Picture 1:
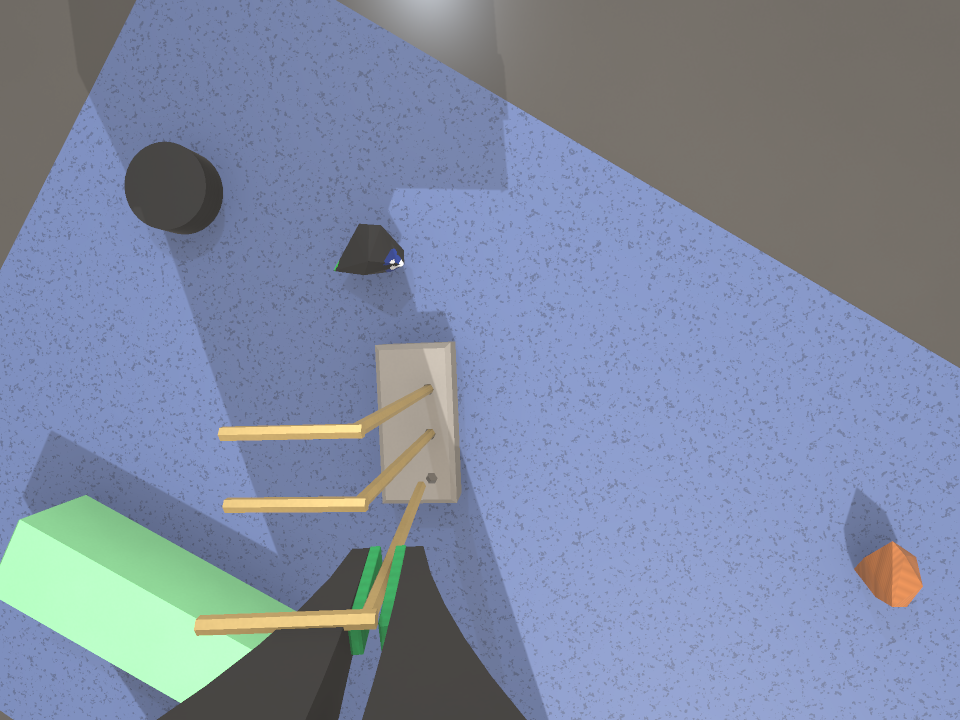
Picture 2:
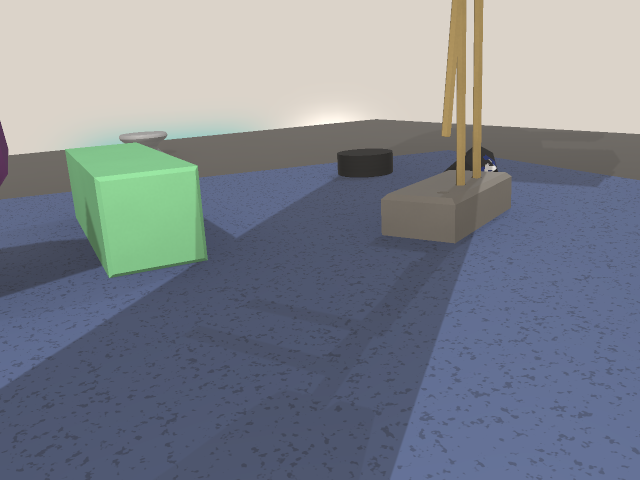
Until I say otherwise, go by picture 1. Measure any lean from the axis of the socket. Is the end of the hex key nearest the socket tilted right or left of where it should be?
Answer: left

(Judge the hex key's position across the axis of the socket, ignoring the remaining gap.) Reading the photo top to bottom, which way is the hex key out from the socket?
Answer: Toward the top

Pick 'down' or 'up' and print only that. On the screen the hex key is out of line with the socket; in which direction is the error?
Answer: up

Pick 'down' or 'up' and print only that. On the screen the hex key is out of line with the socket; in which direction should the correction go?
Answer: down
